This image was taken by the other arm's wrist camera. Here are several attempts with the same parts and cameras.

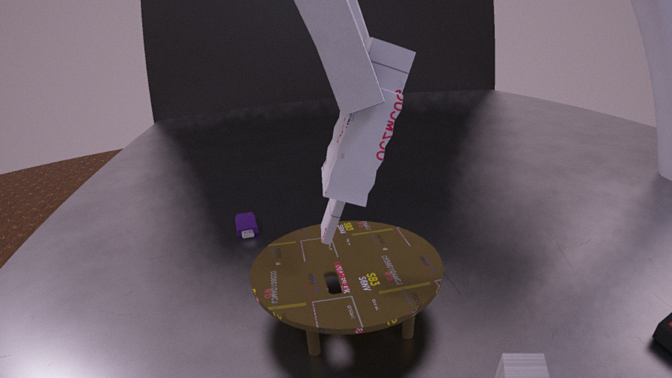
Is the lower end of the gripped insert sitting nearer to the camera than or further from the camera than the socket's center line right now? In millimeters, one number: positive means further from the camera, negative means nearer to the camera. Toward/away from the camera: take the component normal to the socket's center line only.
4

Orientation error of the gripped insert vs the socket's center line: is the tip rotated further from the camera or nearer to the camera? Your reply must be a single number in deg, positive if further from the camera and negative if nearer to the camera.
4

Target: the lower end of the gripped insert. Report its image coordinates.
(325,234)

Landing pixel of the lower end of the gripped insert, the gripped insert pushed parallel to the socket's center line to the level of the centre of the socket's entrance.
(329,277)

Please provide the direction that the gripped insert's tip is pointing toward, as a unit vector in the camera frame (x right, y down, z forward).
[-0.29, 0.88, 0.38]

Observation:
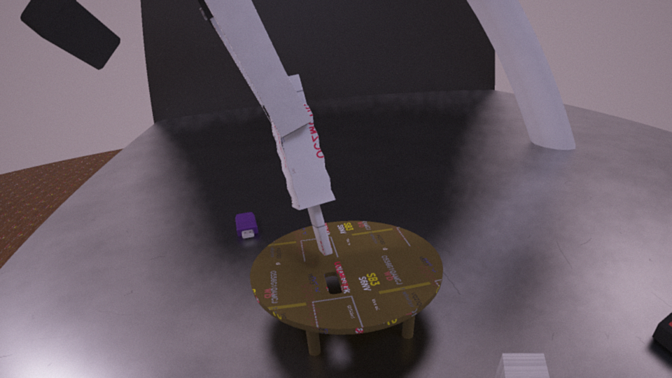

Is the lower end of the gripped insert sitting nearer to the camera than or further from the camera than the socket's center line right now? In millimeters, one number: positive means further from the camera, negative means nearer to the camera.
14

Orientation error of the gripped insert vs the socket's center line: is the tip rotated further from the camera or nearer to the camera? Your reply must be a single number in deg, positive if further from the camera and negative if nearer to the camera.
-18

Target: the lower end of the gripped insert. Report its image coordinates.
(326,251)

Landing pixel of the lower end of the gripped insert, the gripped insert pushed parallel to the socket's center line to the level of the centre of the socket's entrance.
(327,265)

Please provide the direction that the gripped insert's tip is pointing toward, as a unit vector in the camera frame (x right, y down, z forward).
[0.26, 0.96, 0.06]

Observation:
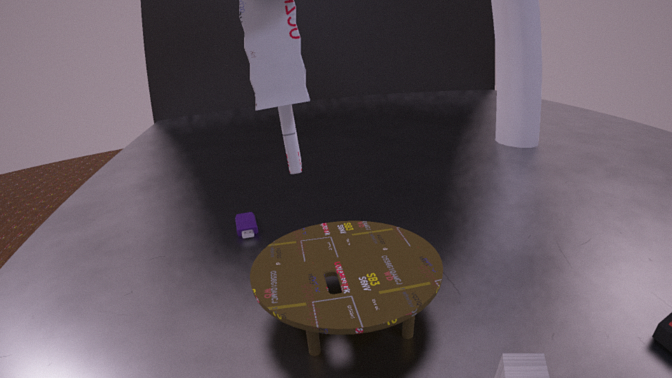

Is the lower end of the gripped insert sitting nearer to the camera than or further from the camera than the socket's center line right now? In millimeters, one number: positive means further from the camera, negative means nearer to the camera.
-12

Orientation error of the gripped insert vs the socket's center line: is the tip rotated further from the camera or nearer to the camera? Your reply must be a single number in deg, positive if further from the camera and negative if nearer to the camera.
0

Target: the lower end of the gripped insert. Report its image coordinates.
(295,166)

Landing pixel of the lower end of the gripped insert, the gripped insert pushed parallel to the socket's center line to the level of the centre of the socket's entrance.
(310,300)

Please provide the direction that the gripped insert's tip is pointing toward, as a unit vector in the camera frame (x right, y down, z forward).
[0.14, 0.92, 0.37]

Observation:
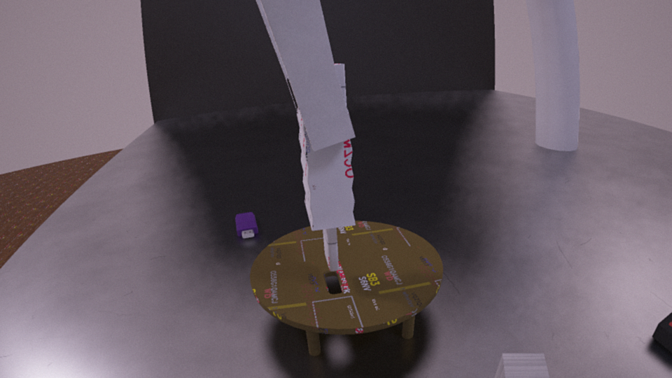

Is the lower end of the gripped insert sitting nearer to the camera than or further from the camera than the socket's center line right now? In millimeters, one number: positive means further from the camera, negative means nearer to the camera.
0

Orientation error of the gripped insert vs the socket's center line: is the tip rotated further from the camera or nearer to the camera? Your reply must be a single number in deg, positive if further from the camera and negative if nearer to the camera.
0

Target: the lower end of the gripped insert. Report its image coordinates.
(331,261)

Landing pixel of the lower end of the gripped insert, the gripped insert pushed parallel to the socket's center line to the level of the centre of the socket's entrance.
(333,281)

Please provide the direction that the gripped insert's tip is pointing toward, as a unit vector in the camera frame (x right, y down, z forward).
[0.06, 0.93, 0.36]

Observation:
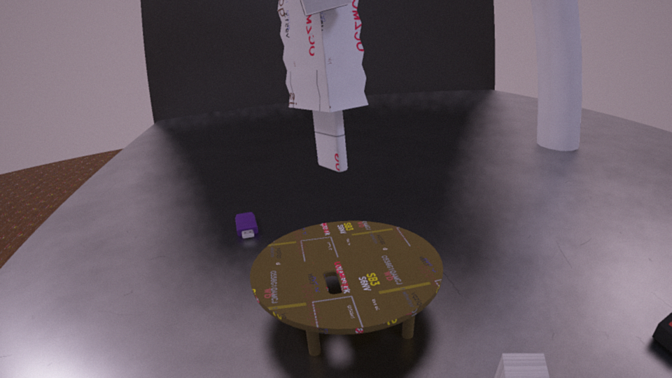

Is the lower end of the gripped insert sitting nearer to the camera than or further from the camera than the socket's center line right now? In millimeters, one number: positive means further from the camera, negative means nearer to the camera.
-1

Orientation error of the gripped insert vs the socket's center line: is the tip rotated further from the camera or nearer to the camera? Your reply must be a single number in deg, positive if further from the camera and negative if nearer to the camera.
0

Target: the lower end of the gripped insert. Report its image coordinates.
(332,166)

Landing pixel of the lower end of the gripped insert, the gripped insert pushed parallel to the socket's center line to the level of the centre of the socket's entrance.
(339,282)

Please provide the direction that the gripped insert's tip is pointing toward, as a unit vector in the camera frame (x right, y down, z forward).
[0.09, 0.93, 0.36]

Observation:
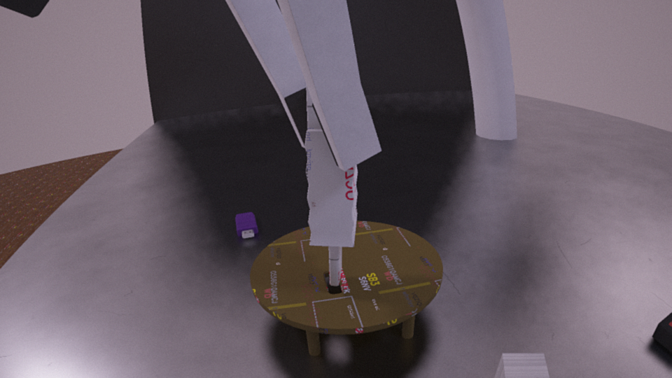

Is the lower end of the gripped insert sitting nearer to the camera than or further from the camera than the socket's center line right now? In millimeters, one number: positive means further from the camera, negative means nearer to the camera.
-3

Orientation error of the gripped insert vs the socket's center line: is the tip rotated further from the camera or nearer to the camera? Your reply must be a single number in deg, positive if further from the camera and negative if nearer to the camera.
1

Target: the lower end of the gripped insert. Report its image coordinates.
(336,275)

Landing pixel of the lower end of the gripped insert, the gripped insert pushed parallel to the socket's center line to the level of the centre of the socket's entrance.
(336,285)

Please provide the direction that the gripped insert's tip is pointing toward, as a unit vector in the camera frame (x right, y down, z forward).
[0.02, 0.93, 0.38]

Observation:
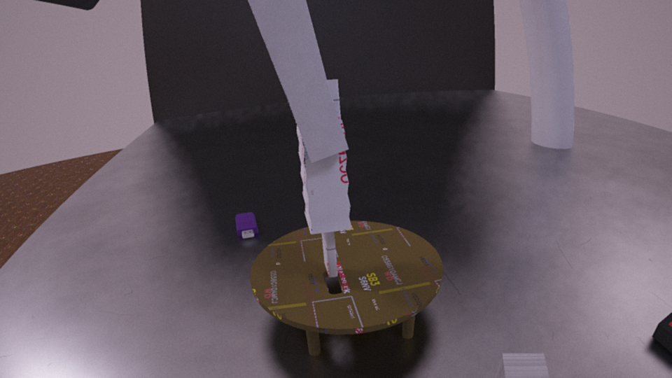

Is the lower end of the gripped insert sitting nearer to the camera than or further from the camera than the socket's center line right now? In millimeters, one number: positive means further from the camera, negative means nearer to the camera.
4

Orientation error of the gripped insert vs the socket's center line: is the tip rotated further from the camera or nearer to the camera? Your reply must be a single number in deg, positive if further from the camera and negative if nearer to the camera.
-7

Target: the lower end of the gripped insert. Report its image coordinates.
(331,269)

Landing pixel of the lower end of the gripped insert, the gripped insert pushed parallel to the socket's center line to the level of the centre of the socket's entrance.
(331,277)

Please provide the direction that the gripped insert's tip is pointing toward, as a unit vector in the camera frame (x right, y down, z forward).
[0.08, 0.97, 0.24]

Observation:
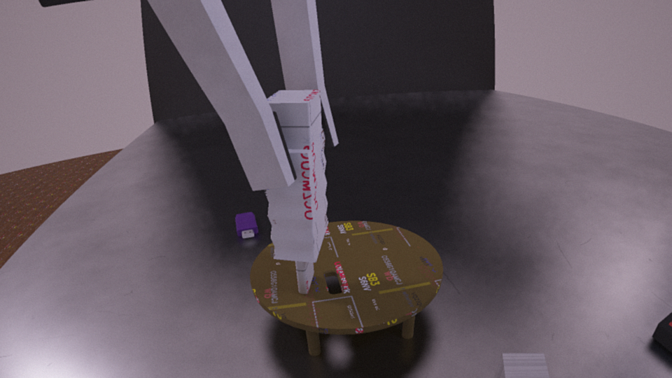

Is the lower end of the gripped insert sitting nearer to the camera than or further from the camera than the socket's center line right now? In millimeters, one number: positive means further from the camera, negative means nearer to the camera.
-1

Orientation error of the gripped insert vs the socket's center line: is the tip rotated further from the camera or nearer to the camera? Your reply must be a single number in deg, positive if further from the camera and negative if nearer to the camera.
6

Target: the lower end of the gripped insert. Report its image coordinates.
(306,282)

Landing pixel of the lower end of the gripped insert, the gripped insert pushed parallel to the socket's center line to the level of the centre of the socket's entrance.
(306,285)

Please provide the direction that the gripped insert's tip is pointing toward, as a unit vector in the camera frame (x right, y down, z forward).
[0.02, 0.89, 0.45]
